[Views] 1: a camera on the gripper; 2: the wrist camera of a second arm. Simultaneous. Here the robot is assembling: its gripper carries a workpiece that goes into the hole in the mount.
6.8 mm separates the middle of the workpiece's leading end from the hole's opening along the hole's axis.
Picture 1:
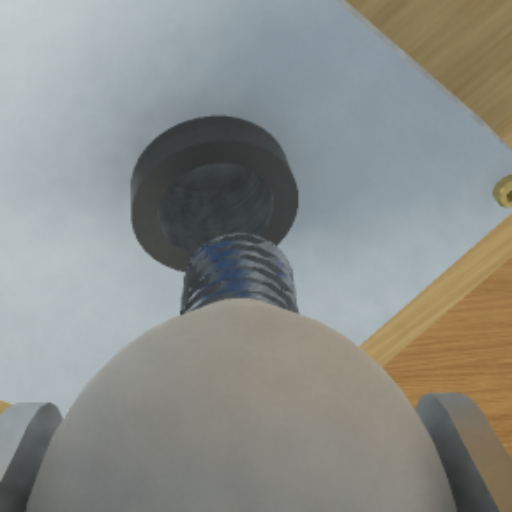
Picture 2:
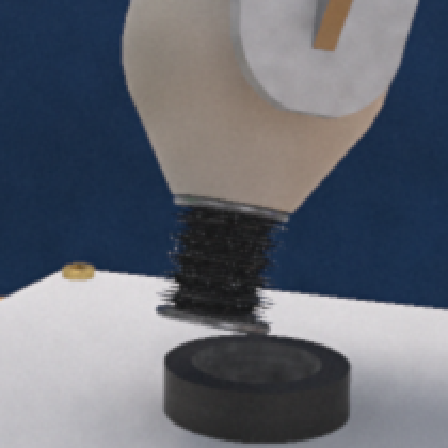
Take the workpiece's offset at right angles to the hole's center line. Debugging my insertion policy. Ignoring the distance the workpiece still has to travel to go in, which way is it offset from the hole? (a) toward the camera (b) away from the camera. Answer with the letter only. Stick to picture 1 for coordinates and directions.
b

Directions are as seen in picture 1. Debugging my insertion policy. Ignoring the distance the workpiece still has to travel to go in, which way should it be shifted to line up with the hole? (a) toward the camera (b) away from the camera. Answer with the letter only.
a

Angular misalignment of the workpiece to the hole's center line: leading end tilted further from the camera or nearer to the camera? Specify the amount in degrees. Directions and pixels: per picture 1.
Further, 14°

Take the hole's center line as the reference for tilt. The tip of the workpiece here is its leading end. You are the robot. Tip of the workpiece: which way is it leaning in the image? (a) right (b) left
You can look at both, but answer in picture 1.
a
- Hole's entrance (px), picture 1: [216, 211]
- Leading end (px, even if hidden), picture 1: [238, 278]
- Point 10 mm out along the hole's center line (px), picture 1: [226, 257]
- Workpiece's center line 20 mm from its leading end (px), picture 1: [239, 374]
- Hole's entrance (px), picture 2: [256, 361]
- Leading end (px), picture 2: [211, 324]
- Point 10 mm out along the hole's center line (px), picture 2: [257, 293]
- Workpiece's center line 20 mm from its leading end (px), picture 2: [235, 182]
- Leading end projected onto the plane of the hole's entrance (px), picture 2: [211, 372]
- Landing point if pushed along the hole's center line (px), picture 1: [232, 247]
